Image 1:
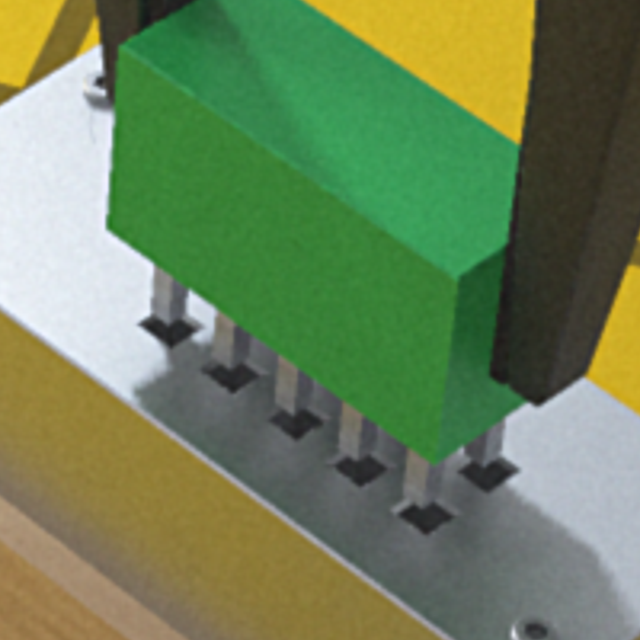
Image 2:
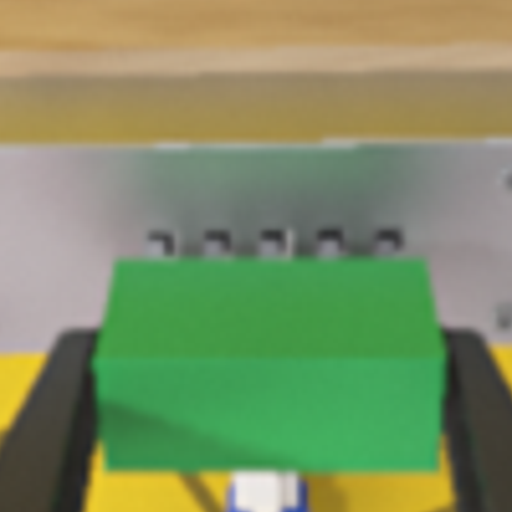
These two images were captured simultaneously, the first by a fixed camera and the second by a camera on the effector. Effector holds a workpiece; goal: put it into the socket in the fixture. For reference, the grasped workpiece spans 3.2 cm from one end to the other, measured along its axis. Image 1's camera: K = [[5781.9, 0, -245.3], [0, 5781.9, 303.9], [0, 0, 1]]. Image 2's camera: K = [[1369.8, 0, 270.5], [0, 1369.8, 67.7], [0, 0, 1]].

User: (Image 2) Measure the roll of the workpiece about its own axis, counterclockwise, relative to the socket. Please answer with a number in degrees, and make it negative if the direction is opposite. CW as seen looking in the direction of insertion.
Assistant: -1
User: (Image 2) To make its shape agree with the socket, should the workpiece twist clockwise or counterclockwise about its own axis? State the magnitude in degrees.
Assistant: 1 deg counterclockwise
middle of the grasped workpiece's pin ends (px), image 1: (323, 382)
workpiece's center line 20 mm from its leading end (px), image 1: (341, 220)
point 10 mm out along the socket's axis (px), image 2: (275, 308)
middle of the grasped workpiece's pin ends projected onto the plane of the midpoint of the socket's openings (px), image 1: (322, 393)
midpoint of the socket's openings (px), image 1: (326, 396)
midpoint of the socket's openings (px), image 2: (274, 268)
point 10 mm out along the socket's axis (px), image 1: (336, 318)
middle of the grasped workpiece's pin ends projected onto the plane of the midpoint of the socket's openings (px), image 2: (270, 268)
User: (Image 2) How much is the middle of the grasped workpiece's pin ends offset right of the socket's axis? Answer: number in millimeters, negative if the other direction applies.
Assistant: -0.6
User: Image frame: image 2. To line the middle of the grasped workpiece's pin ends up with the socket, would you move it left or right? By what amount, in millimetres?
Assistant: 0.6 mm right
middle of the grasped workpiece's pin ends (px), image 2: (270, 273)
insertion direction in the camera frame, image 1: [-0.02, 0.72, 0.70]
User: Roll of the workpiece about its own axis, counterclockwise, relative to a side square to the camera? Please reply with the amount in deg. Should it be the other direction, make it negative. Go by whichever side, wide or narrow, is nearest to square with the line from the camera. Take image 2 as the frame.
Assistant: 0
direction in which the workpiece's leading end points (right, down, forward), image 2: [0.00, -0.40, 0.92]
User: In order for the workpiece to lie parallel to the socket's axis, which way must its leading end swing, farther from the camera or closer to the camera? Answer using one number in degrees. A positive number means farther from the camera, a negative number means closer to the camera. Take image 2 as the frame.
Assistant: 0
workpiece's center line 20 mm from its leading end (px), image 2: (270, 357)
